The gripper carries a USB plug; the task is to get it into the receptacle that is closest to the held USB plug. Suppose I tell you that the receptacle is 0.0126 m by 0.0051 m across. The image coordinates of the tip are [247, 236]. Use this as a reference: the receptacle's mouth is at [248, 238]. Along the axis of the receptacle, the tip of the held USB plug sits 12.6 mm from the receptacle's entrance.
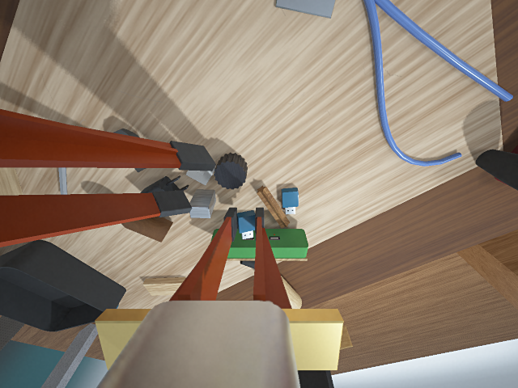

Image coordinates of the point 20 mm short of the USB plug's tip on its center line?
[246, 223]
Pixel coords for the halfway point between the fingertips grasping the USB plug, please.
[246, 218]
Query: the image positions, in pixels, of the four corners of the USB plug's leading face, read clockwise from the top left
[241, 236], [252, 234], [253, 237], [242, 239]
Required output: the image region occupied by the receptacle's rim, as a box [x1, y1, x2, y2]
[242, 236, 253, 239]
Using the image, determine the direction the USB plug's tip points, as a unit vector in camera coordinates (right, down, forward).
[0.00, 0.83, 0.56]
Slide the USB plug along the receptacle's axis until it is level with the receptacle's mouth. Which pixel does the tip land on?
[247, 244]
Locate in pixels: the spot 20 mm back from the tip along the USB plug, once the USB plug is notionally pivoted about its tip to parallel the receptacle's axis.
[246, 223]
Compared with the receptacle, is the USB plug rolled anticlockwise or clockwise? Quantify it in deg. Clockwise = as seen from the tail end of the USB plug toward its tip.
Unclear from this view: probably between 2 degrees clockwise and 30 degrees anticlockwise. I'd look again from closer, or from another side.
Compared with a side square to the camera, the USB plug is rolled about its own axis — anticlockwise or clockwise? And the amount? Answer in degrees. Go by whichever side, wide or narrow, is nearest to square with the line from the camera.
Unclear from this view: somewhere between 9 degrees clockwise and 23 degrees anticlockwise. I'd look again from closer, or from another side.
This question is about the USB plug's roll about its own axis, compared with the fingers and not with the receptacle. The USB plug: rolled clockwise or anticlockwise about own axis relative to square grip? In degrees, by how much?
Can't tell exactly from this view: somewhere between 6 degrees clockwise and 25 degrees anticlockwise. I'd look again from closer, or from another side.
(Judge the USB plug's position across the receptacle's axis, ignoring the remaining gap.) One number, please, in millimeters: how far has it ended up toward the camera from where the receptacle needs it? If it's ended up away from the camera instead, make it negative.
+9.5 mm
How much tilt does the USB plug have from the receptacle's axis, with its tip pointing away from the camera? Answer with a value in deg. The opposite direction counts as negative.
-1
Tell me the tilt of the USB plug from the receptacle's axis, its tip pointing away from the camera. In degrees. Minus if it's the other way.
-1
